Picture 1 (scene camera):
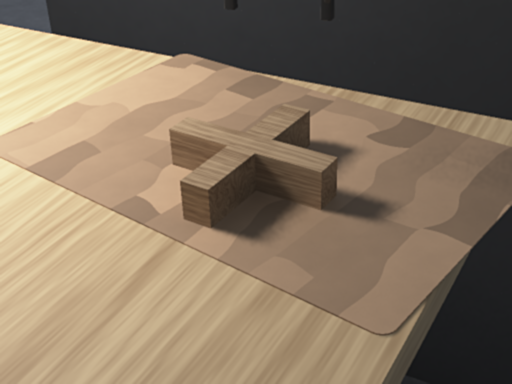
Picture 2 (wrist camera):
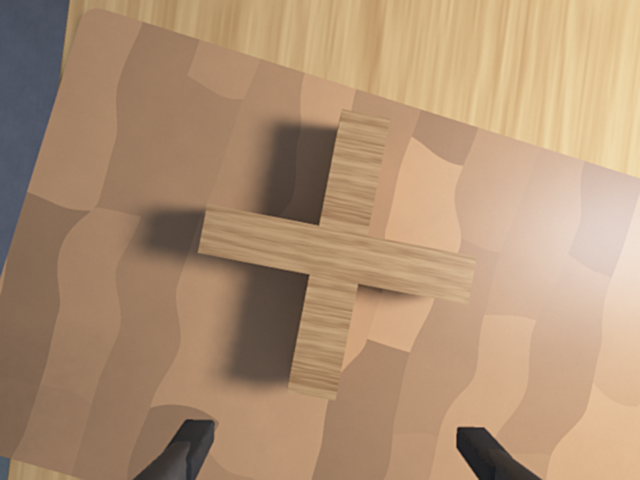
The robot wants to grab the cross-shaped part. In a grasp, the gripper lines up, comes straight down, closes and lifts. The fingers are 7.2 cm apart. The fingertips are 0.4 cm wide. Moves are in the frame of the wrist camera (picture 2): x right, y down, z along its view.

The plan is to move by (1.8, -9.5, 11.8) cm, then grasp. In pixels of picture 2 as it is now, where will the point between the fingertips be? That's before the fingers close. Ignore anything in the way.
(358, 176)

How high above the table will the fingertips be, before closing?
0.6 cm

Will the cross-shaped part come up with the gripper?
Yes

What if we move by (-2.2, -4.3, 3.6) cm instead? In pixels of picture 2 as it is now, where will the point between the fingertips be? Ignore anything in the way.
(276, 278)

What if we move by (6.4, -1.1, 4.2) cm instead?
(489, 355)

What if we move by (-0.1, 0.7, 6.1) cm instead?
(327, 383)

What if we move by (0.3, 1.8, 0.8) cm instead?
(344, 479)
